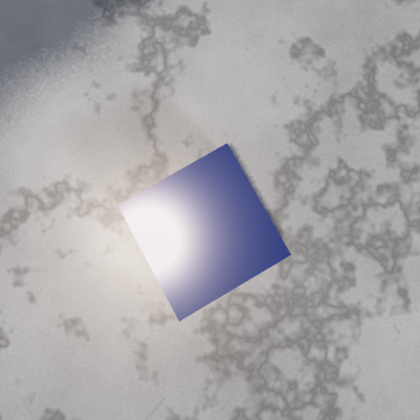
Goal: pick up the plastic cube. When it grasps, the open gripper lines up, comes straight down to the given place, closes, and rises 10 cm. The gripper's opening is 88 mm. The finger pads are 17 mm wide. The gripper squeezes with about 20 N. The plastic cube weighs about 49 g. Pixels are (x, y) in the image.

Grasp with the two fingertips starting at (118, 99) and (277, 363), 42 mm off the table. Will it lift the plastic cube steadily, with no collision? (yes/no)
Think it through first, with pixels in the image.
Way in: clear.
Between the pads: nothing. They close 4 mm short of it.
Answer: no
